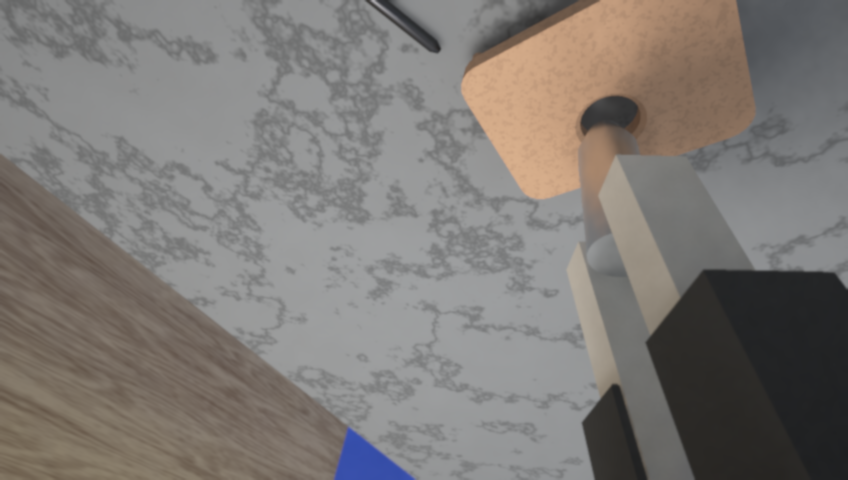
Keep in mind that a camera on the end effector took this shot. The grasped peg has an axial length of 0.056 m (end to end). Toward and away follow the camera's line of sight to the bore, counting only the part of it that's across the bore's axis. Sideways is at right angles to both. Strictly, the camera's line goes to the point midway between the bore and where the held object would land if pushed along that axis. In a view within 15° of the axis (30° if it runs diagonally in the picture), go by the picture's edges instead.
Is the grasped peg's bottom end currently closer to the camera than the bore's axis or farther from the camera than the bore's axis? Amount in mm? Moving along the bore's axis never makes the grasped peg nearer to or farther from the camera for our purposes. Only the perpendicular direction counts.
1.7 mm farther
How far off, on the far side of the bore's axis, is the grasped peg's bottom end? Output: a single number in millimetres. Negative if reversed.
1.7
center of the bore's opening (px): (610, 123)
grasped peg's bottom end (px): (603, 132)
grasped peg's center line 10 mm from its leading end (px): (606, 150)
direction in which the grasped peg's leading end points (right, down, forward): [0.16, -0.73, 0.66]
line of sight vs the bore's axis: 35 degrees
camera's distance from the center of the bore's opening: 17.2 cm
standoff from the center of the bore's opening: 1.6 mm
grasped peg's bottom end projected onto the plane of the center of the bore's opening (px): (603, 129)
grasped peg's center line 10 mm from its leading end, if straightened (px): (606, 150)
